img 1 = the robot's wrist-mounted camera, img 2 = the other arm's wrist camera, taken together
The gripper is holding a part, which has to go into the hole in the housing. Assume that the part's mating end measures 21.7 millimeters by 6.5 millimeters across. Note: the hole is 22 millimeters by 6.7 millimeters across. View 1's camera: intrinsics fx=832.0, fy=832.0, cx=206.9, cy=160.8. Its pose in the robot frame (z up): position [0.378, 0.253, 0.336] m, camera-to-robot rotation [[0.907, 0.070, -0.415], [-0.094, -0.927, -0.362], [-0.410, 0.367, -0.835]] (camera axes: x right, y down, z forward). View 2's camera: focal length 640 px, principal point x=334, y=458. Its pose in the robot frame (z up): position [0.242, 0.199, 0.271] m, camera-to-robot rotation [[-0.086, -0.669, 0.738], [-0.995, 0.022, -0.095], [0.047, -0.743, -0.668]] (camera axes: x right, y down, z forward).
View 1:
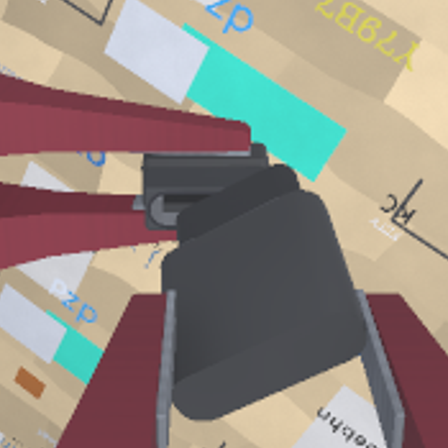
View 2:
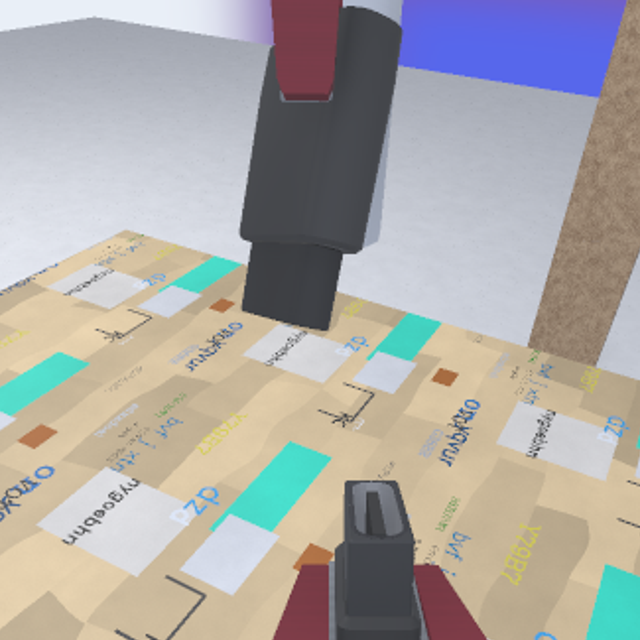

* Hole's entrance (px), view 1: x=205, y=209
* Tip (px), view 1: x=235, y=200
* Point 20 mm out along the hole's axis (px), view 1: x=204, y=256
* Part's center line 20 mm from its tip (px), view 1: x=250, y=279
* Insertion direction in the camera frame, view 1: [0.00, -0.36, 0.93]
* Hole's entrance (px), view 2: x=375, y=506
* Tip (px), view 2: x=281, y=320
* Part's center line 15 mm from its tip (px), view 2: x=300, y=214
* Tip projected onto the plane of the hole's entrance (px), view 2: x=284, y=493
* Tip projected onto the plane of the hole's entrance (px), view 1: x=231, y=142
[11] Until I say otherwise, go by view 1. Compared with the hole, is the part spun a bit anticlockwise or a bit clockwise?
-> anticlockwise
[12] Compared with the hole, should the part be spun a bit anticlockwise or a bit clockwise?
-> clockwise
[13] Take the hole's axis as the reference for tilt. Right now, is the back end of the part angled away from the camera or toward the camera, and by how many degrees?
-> Away from the camera, 11 degrees
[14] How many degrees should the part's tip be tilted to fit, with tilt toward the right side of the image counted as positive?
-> 4°
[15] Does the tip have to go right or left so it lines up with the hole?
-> Left
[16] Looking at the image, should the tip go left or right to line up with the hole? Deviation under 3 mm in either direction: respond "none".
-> Left
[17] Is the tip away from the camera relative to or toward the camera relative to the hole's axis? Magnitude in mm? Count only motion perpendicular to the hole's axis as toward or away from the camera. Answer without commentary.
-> 14.2 mm toward
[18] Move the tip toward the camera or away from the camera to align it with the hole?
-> Away
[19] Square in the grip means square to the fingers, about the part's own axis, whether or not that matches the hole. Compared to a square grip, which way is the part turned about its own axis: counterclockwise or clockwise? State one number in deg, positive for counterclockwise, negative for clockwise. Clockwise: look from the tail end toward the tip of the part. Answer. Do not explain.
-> 29
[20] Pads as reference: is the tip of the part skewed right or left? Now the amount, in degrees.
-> 5° left
